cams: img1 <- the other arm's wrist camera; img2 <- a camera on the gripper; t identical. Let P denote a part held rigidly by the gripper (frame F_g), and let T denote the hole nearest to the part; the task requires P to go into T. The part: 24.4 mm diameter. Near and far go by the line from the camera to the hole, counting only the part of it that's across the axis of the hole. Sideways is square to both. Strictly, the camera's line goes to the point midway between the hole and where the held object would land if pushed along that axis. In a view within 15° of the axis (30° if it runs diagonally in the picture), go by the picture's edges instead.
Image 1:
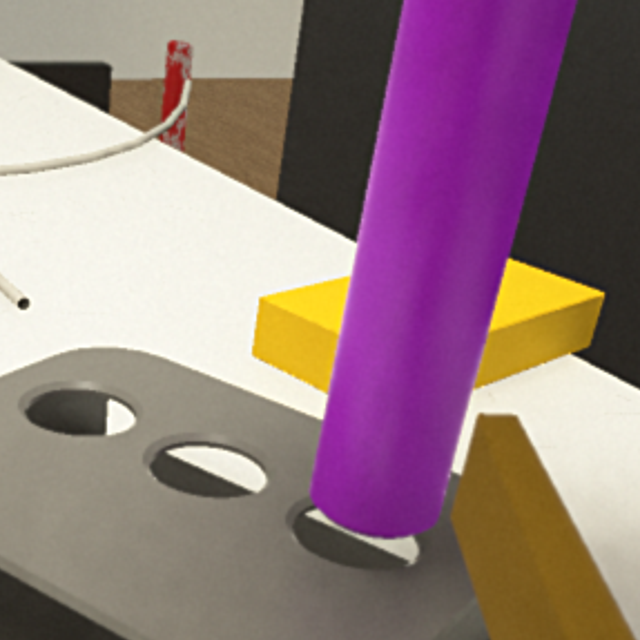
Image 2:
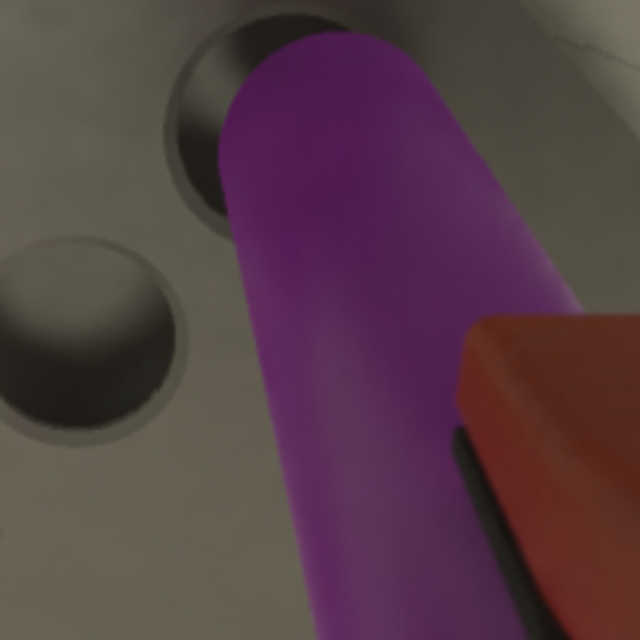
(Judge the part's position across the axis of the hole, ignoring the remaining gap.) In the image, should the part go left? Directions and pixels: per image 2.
Yes
